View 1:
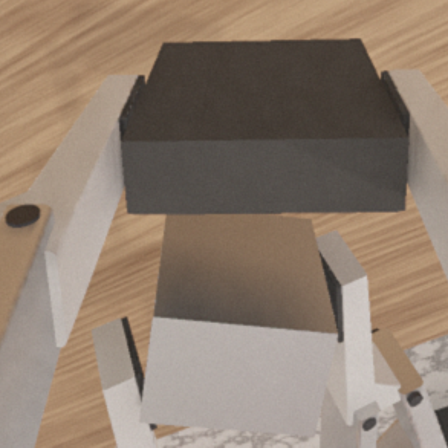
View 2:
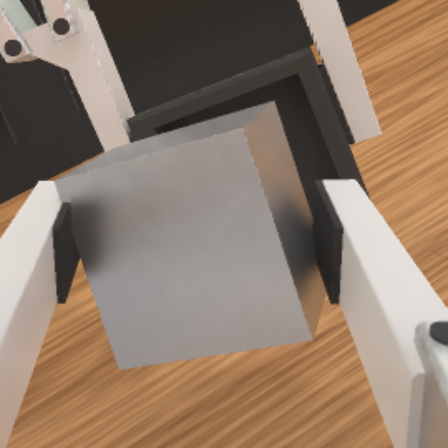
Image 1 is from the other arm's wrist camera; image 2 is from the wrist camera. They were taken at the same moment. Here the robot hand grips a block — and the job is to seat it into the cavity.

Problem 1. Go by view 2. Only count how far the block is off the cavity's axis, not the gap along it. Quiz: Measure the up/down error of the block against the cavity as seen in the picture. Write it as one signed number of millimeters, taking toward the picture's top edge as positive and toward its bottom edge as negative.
-2.4 mm
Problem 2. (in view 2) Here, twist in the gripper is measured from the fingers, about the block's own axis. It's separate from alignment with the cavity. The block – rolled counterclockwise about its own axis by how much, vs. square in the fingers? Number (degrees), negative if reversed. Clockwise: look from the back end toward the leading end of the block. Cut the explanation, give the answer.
19
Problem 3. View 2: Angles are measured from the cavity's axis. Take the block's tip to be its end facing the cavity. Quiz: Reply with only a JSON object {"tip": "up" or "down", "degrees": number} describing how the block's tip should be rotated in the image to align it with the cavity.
{"tip": "down", "degrees": 4}
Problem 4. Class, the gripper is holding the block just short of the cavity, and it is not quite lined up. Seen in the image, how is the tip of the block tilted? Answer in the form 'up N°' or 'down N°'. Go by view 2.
up 4°
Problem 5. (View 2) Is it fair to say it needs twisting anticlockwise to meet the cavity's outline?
Yes
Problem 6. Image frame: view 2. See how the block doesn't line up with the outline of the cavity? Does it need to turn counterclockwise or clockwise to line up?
counterclockwise
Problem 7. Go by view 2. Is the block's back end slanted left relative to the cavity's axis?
Yes
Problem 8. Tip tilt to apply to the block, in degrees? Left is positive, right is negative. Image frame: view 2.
+9°
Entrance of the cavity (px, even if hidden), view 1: (267, 151)
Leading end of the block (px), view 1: (242, 261)
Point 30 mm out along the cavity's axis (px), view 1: (269, 266)
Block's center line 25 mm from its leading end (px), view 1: (228, 347)
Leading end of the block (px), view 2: (218, 209)
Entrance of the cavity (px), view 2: (252, 172)
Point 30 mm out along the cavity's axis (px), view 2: (244, 200)
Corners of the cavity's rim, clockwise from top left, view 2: (154, 128), (298, 72), (355, 219), (210, 267)
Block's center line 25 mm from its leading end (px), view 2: (181, 251)
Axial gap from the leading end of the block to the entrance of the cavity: 28.7 mm
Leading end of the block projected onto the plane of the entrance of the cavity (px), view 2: (230, 181)
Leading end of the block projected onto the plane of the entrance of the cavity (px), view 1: (239, 151)
